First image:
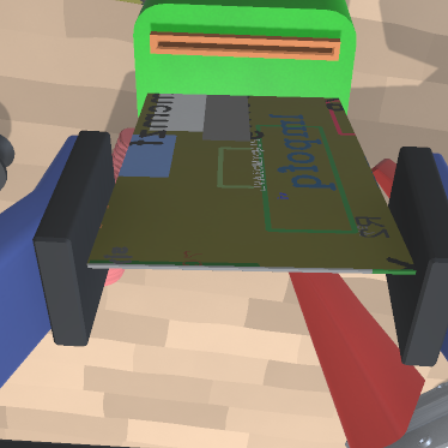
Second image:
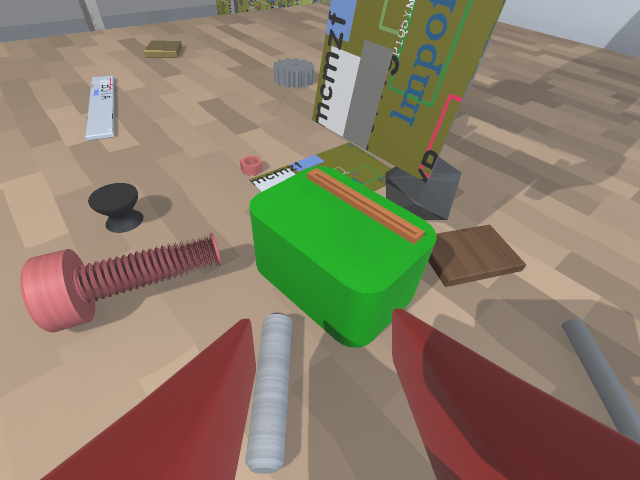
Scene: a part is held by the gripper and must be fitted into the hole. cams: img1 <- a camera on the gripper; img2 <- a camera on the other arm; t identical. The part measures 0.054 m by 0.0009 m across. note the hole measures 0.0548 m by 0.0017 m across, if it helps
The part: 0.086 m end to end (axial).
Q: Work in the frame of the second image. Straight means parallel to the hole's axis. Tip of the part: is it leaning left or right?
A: Left.
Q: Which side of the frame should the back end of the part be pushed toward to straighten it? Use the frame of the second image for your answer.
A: Left
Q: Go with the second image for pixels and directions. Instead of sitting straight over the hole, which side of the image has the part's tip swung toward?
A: Left
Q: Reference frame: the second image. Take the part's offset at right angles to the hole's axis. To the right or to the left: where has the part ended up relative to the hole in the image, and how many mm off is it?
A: To the left, 2 mm
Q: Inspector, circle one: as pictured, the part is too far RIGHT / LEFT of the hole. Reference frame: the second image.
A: Left
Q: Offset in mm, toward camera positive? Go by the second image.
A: 3 mm
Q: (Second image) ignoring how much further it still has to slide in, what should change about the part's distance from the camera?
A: make it farther
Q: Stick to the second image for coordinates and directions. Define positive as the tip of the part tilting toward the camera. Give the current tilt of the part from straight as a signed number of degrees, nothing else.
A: 5
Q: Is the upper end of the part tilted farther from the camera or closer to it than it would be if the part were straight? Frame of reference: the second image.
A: farther
